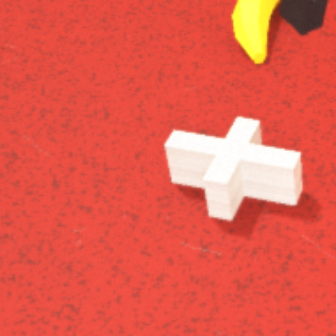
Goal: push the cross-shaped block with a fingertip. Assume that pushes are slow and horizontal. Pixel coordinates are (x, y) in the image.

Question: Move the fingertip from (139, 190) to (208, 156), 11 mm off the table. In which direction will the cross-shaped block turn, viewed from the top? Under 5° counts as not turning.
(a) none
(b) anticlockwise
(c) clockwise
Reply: c
